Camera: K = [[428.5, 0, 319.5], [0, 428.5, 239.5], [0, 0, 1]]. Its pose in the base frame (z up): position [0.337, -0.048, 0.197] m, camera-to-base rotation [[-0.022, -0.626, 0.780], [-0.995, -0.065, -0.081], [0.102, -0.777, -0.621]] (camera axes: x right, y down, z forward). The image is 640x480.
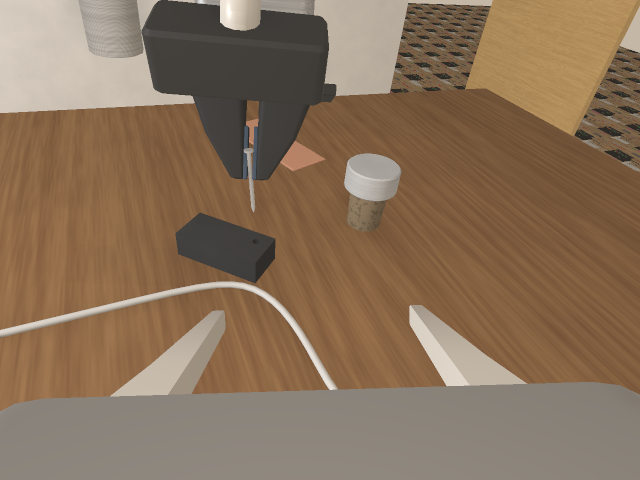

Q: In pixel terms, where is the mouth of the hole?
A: [256, 241]
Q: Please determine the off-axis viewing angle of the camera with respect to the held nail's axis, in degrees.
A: 60
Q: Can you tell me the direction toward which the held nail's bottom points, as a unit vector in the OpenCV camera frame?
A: [-0.01, 0.83, 0.56]
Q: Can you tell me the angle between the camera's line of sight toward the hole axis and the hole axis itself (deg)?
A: 51
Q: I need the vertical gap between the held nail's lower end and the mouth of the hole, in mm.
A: 19.8
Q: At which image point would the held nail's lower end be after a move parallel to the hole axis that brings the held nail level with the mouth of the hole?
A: [253, 238]
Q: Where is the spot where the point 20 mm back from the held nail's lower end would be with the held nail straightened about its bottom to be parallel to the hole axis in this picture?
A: [253, 183]
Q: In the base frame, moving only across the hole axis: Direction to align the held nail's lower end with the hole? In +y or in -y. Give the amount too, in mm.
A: 1.9 mm -y
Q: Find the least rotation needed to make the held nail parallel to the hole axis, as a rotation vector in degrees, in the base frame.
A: [5, -5, 0]
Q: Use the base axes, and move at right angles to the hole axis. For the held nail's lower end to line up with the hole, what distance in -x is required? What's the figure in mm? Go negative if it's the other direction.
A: 2.3
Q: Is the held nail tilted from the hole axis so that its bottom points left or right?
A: Right
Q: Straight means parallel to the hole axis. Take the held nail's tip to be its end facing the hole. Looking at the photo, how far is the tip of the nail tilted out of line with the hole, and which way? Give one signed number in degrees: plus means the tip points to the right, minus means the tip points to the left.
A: 4°
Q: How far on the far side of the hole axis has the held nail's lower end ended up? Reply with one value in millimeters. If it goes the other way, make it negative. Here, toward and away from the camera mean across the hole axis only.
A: 2.5
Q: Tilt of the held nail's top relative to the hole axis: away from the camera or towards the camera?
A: Away
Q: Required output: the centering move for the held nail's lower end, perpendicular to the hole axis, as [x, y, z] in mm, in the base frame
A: [-2.3, -1.9, 0.0]
